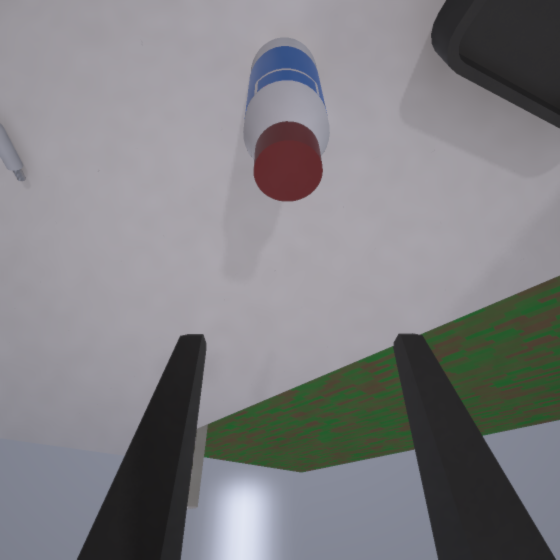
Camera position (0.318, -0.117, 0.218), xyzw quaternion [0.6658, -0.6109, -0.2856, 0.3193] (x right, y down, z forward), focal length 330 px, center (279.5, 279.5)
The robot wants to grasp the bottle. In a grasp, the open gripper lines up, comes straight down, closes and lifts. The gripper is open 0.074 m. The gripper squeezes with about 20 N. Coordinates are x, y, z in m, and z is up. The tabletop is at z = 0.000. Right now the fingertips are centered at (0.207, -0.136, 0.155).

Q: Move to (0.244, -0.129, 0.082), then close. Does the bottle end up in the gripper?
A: Yes.

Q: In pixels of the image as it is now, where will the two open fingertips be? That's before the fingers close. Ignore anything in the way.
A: (204, 147) and (373, 148)
